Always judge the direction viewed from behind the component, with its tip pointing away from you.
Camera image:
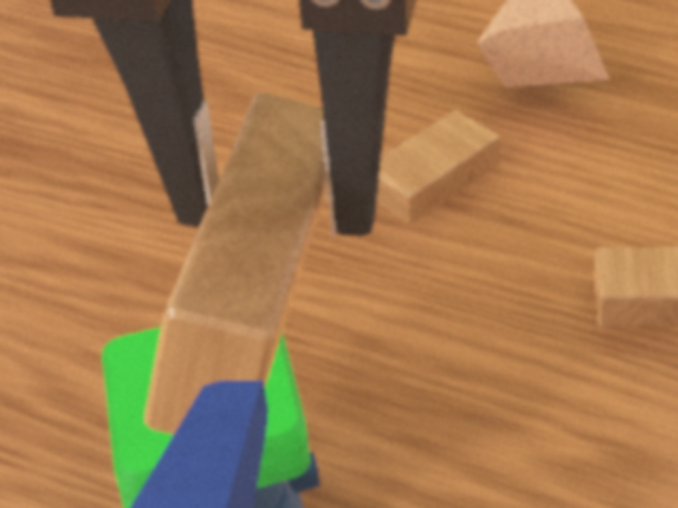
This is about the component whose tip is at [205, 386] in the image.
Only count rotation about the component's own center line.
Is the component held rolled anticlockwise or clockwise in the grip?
anticlockwise
